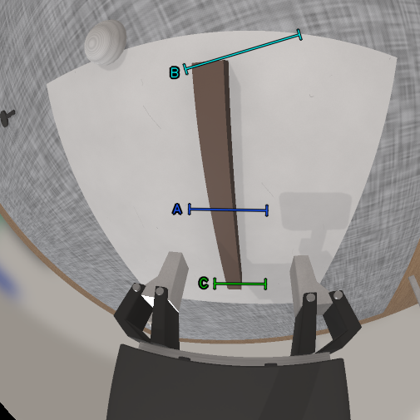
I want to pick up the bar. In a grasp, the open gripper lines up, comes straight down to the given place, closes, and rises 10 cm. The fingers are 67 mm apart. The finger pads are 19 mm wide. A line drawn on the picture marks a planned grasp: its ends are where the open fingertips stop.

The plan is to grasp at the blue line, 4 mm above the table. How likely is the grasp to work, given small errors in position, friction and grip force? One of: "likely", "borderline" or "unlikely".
likely
